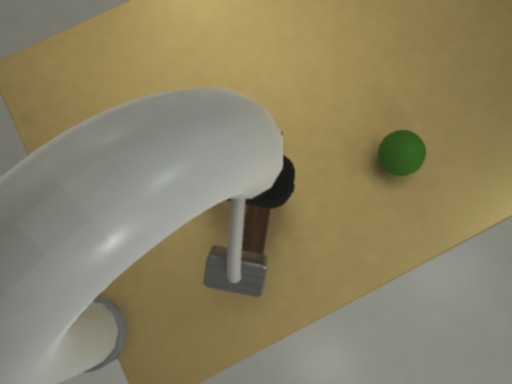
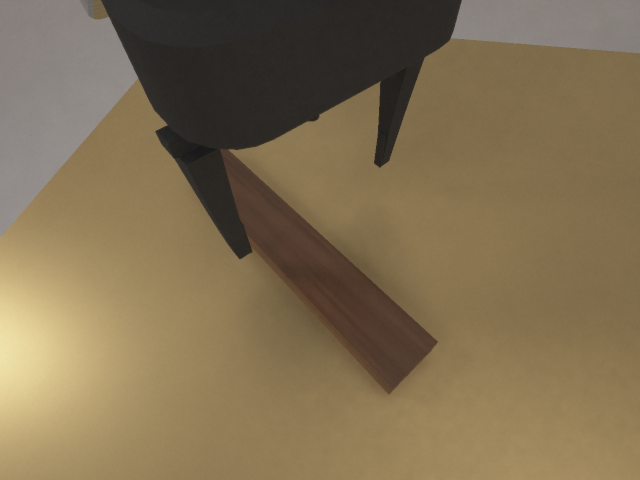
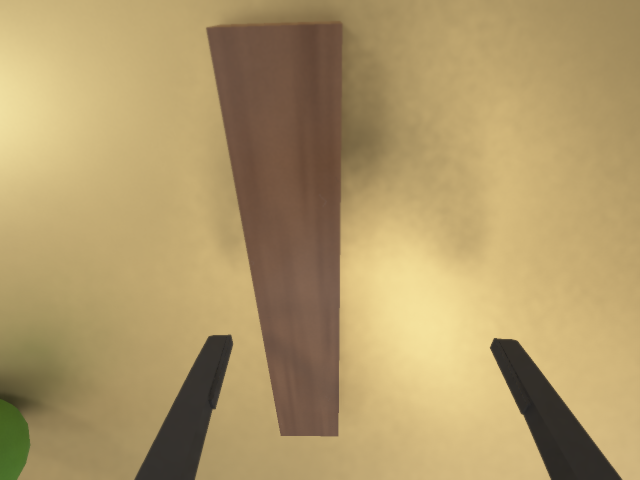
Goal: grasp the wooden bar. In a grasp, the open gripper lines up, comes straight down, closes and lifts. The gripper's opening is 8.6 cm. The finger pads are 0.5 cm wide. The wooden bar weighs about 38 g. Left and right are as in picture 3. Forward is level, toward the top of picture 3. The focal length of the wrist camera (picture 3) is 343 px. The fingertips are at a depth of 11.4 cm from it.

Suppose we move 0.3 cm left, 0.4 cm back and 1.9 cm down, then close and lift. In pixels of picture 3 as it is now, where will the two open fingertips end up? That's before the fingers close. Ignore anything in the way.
[237, 306] and [461, 308]

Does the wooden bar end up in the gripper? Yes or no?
Yes

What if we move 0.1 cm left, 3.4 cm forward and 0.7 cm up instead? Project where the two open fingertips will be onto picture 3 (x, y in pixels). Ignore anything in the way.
[205, 273] and [537, 277]

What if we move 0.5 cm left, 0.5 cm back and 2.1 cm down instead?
[235, 303] and [454, 306]

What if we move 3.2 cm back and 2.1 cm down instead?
[253, 349] and [451, 352]
